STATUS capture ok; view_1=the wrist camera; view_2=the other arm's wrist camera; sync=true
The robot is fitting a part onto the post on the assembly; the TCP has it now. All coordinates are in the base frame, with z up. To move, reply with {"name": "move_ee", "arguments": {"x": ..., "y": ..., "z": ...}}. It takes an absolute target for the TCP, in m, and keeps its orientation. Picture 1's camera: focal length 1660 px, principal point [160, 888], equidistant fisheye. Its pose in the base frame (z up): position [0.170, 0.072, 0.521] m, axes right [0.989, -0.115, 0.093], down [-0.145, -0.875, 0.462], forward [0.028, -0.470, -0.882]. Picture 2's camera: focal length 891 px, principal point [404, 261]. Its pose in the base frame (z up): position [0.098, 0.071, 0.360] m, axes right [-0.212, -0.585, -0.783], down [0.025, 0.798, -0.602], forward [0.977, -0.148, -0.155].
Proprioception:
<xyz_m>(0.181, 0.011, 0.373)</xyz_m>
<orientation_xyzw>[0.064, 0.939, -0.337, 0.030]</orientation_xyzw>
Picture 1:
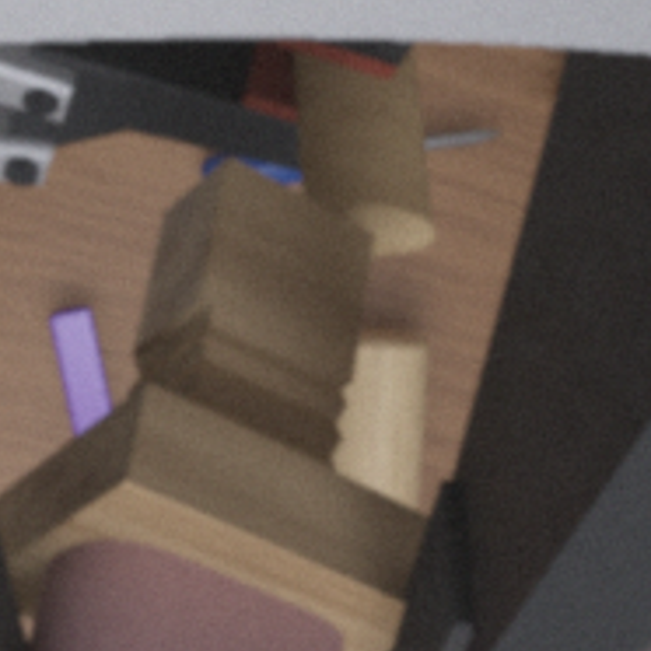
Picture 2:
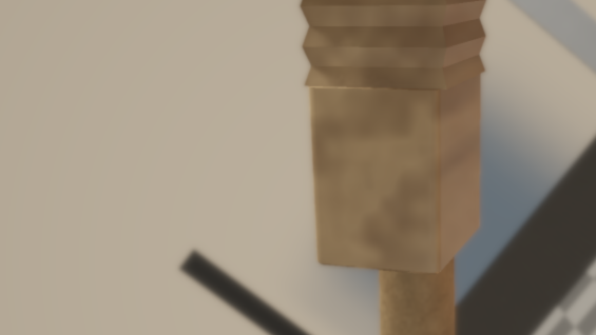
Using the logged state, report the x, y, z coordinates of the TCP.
(0.181, 0.011, 0.373)
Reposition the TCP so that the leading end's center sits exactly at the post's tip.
{"name": "move_ee", "arguments": {"x": 0.192, "y": 0.009, "z": 0.369}}
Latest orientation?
[0.064, 0.939, -0.337, 0.030]
